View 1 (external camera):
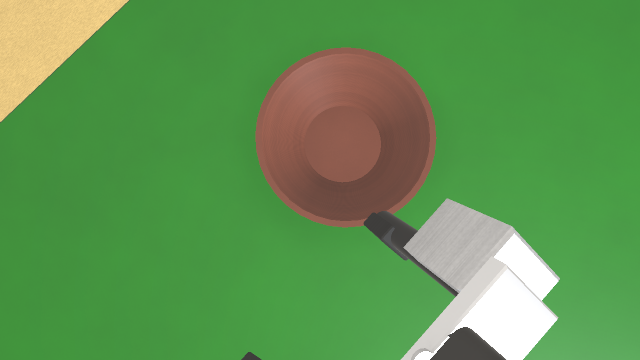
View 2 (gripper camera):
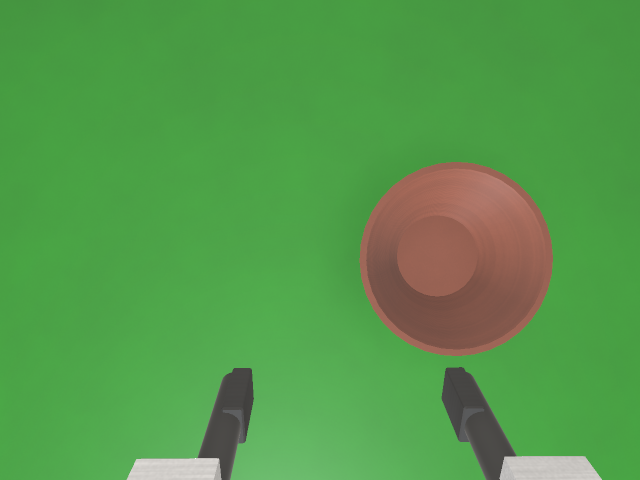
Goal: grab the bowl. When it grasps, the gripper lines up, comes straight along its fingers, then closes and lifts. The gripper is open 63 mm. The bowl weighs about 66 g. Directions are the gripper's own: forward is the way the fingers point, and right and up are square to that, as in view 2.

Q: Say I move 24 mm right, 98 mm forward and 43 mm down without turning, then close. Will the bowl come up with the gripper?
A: No.

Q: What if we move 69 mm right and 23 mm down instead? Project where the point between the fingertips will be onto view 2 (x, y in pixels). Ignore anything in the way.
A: [540, 435]

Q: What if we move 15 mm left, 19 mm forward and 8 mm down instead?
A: [304, 366]
